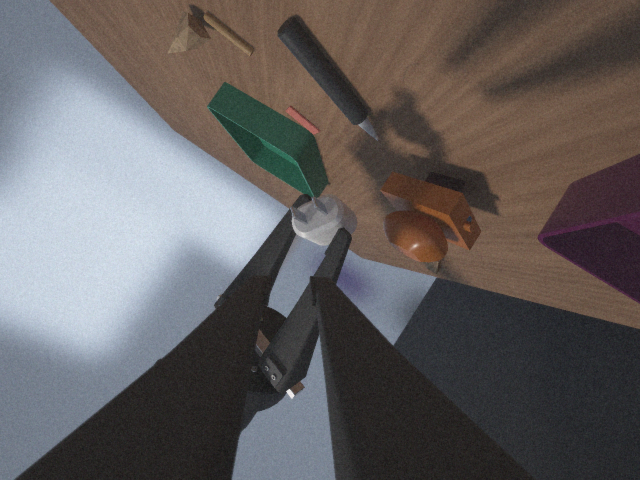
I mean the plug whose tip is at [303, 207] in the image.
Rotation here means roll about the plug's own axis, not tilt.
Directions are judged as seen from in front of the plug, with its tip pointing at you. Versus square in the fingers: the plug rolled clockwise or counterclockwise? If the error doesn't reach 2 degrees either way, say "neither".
clockwise
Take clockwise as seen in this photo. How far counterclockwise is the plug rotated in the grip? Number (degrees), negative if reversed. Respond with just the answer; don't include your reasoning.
-26
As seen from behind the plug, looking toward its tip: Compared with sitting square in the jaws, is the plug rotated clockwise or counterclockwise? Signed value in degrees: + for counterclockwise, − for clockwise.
26
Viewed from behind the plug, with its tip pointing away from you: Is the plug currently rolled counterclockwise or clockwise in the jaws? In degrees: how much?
26 degrees counterclockwise
